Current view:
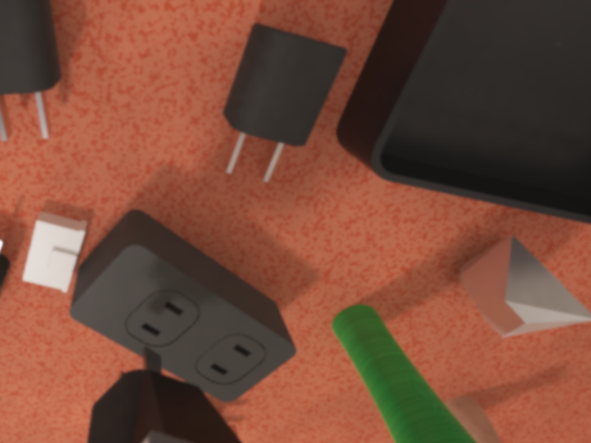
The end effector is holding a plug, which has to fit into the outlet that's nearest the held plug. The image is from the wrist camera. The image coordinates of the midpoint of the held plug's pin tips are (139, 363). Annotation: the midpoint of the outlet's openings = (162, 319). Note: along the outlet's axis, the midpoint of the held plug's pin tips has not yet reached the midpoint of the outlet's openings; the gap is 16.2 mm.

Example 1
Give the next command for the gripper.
Tilt the plug's tail end 6 deg away from the camera, pivoting on its leading end. Shift the plug 8 mm right and 3 mm toward the camera. Then guide it straight in.
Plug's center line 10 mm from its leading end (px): (139, 388)
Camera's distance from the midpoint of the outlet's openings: 15.3 cm
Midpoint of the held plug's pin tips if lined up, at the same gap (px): (164, 356)
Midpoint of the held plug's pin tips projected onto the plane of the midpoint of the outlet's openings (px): (139, 326)
